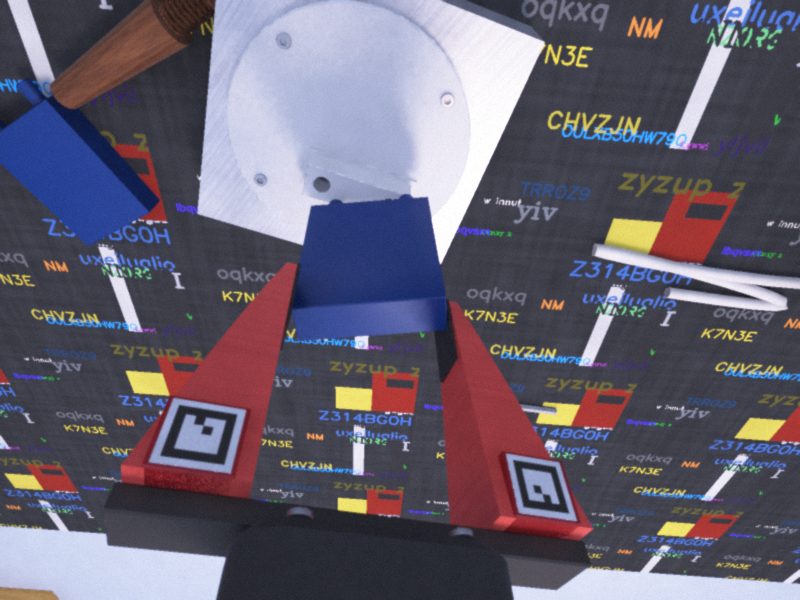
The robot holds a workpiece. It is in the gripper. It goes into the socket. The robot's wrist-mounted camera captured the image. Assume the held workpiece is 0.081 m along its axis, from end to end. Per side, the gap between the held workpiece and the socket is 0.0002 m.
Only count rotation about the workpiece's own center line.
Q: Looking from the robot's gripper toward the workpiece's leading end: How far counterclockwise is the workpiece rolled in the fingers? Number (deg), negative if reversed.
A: 22
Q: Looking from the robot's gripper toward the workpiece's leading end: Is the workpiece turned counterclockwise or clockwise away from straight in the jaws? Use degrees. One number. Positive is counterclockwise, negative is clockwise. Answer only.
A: 22
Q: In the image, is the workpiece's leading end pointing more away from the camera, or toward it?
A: Away
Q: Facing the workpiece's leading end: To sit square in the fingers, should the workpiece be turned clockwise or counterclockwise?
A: Counterclockwise
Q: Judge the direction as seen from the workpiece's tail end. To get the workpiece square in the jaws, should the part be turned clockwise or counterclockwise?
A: Clockwise
